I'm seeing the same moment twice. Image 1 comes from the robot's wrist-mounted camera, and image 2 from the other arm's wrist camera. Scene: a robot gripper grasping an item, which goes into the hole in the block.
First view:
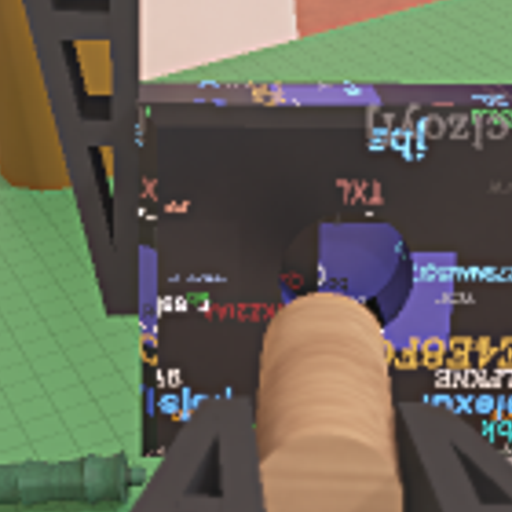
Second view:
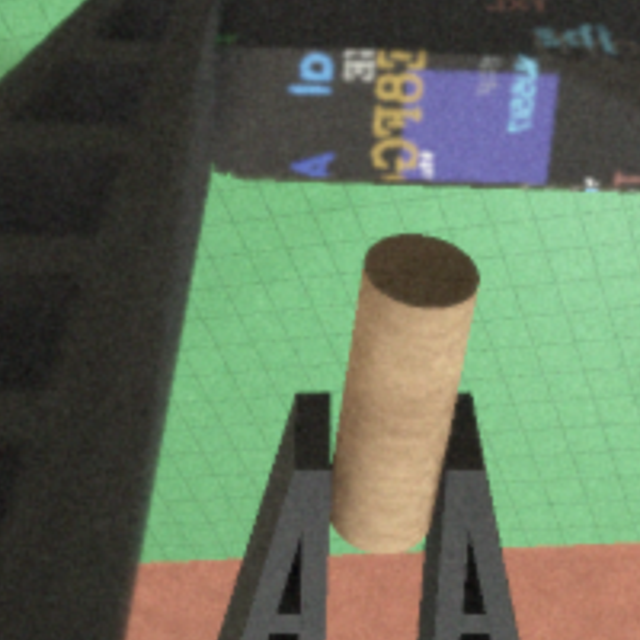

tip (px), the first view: (323, 350)
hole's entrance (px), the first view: (347, 277)
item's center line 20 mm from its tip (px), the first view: (324, 420)
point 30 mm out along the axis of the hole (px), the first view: (375, 363)
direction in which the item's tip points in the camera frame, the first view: [0.07, -0.42, 0.91]
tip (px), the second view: (421, 269)
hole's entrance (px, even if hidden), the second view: (484, 84)
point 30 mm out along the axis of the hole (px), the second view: (464, 299)
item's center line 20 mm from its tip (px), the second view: (398, 398)
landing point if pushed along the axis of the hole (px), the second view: (435, 82)
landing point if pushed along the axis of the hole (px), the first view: (305, 278)
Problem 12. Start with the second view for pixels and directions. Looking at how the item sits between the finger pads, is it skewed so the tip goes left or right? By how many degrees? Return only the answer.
5° right
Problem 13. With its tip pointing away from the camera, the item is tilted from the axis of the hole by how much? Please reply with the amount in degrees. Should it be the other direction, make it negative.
+1
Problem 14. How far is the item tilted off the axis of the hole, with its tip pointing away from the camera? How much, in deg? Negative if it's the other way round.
+1
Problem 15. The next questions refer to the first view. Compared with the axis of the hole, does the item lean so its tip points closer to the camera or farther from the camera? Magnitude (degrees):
2° farther
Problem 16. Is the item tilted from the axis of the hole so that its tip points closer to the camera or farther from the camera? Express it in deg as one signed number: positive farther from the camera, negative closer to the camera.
+2
